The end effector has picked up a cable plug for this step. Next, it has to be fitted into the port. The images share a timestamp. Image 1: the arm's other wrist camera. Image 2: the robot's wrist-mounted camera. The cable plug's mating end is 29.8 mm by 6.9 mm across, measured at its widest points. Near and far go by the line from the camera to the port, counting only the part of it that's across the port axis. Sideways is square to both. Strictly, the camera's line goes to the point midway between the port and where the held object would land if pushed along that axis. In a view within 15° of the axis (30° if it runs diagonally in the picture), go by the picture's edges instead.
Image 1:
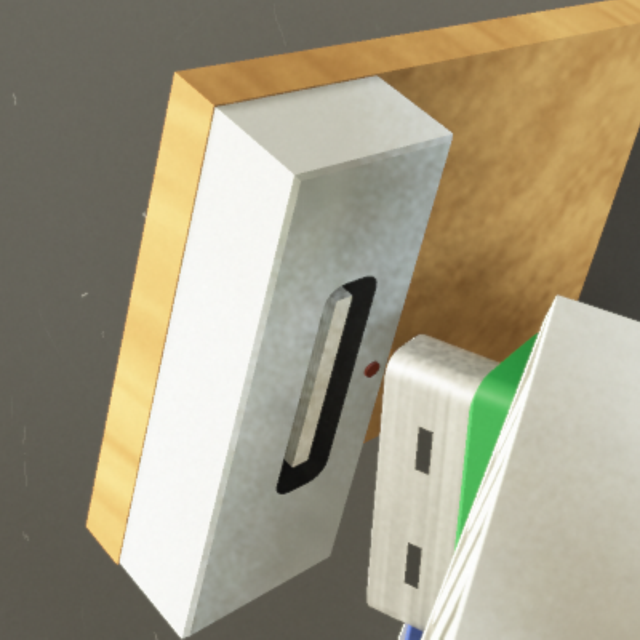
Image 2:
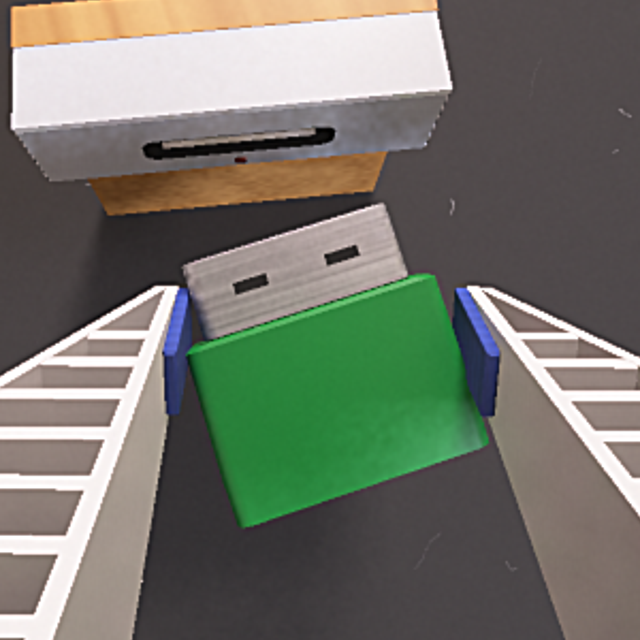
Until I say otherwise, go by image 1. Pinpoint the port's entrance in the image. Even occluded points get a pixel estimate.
(325, 387)

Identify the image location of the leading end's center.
(395, 471)

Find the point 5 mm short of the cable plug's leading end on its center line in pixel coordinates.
(437, 489)

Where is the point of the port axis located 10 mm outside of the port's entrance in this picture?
(382, 443)

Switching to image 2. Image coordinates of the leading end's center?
(283, 235)

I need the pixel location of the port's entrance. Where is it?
(239, 143)

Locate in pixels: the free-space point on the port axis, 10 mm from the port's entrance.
(245, 203)

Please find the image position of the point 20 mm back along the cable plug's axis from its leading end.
(327, 373)

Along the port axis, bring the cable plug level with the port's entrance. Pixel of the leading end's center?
(271, 125)

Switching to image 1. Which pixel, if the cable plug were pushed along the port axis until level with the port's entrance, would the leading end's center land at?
(293, 370)

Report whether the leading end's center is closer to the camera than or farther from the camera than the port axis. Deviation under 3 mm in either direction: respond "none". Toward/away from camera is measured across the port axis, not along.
closer

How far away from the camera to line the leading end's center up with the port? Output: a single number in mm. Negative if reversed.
7.3

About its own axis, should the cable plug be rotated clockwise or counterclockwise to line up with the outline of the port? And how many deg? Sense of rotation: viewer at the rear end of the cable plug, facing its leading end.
0°

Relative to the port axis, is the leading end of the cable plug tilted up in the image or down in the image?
down

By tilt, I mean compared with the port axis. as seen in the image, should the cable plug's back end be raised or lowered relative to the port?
it should be lowered.

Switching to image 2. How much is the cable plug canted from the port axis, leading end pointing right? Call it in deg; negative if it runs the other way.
-12
